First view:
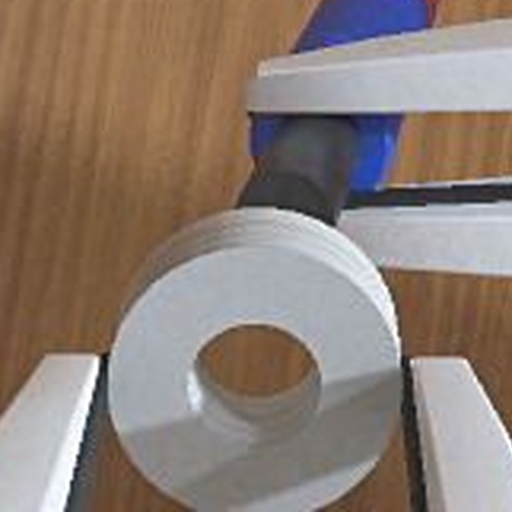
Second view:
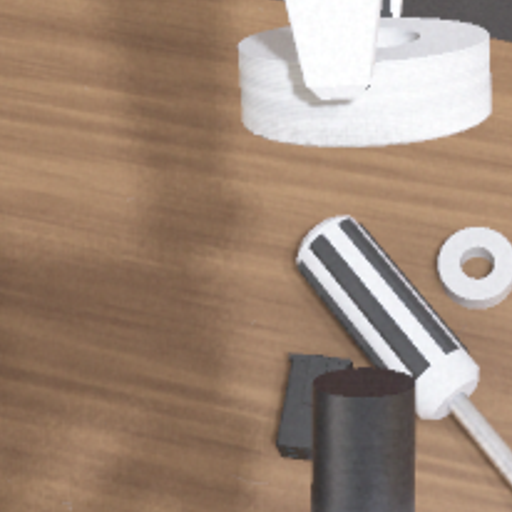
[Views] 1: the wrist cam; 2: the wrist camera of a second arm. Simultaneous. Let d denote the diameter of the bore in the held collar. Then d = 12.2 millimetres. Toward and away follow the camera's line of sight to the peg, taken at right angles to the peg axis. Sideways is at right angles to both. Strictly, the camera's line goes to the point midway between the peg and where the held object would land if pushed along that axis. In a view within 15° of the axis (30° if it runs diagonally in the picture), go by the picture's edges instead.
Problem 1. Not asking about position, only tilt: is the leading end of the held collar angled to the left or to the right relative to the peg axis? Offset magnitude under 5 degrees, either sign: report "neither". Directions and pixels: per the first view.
Left

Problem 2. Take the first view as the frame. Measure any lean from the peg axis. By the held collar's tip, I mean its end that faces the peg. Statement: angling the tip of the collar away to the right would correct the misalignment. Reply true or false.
true

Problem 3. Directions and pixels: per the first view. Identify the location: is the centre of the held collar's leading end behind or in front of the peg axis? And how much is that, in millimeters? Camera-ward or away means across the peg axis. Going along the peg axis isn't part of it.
In front, 1 mm
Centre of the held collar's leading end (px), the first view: (257,338)
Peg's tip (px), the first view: (284,219)
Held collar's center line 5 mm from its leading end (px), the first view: (256,366)
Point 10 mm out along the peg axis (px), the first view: (268,254)
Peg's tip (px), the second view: (364,382)
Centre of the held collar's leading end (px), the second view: (368,115)
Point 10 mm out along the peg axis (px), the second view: (365,292)
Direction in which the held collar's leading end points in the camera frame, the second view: [0.03, 0.98, 0.19]
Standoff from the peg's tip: 30 mm
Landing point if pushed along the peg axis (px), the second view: (364,389)
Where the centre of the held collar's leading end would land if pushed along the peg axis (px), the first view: (308,218)

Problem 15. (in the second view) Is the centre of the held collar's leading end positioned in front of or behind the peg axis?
In front
